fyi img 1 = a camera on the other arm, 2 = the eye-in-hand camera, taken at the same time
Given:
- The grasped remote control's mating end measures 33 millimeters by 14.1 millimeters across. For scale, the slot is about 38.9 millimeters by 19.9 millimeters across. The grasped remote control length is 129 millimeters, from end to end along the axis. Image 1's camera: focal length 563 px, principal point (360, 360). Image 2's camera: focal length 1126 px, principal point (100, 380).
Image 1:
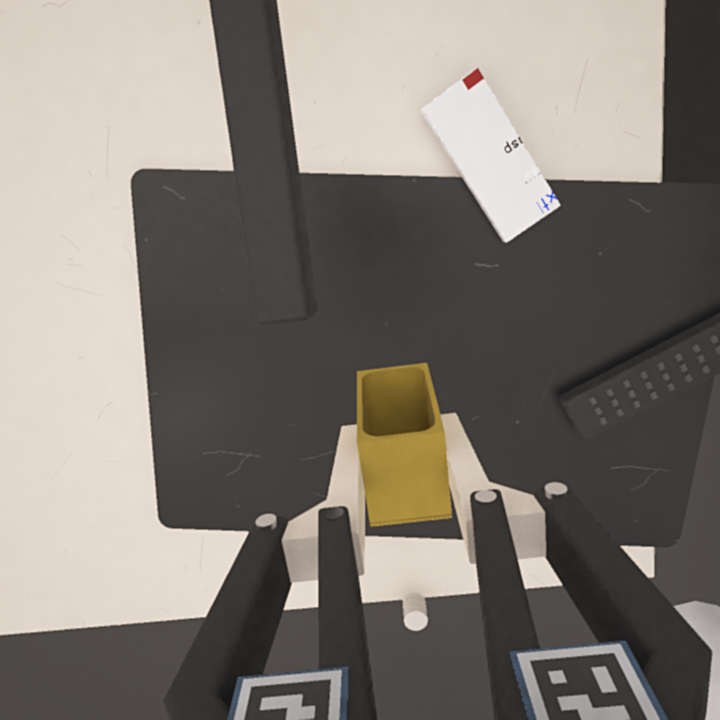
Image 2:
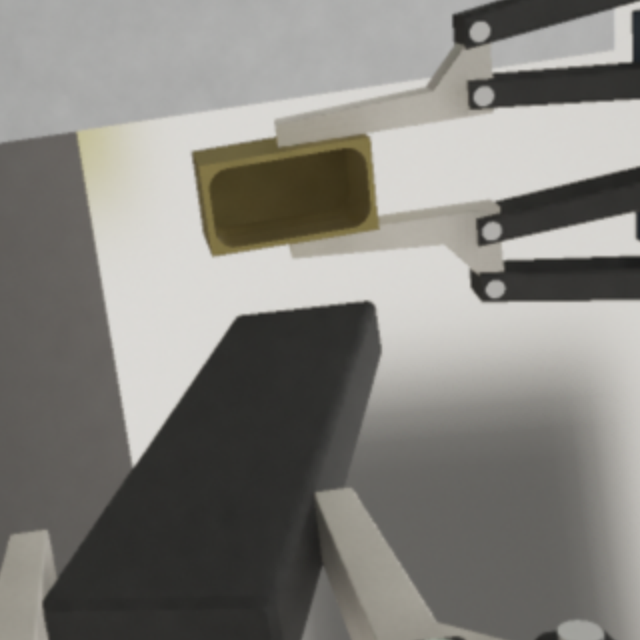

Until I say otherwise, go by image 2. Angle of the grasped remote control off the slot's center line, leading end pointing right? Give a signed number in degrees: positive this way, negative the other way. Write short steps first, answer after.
Leading end at (307, 334)
50 mm back along its center line: (268, 417)
If it were straight, that would be at (352, 410)
The difference has a component of 81.2 px left
At about 5.23 px/mm, that's 81.2 / 5.23 = 15.5 mm
Its rear end leans asin(15.5 / 50) = 18° that way, so its leading end points right
Answer: 18

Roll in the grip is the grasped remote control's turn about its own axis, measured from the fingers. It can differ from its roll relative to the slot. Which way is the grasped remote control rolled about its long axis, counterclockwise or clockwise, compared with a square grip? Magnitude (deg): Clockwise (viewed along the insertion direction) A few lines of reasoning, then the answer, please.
Across its leading end, its midline runs from (242, 341) to (374, 327)
Square in the fingers, that would run from (242, 338) to (375, 331)
So it's rolled about 3° counterclockwise
Answer: counterclockwise, 3°

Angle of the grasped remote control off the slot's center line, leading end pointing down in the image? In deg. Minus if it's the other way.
-3

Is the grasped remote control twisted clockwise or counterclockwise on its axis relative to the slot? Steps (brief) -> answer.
Across its leading end, its midline runs from (242, 341) to (374, 327)
Matched to the slot, that would run from (242, 339) to (374, 330)
So it's rolled about 2° counterclockwise
Answer: counterclockwise

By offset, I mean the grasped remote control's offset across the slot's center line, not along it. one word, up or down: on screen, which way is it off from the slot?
down
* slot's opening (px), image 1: (395, 398)
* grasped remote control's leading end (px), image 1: (290, 320)
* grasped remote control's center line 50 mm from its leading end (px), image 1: (265, 138)
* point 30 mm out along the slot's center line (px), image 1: (383, 302)
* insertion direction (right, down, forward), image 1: [0.13, 0.90, 0.42]
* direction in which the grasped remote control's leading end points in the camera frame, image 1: [0.12, 0.99, 0.12]
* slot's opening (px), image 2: (290, 198)
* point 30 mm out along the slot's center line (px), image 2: (311, 221)
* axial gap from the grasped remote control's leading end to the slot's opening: 27.0 mm
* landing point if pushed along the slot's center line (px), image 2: (289, 304)
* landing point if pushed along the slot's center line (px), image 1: (306, 403)
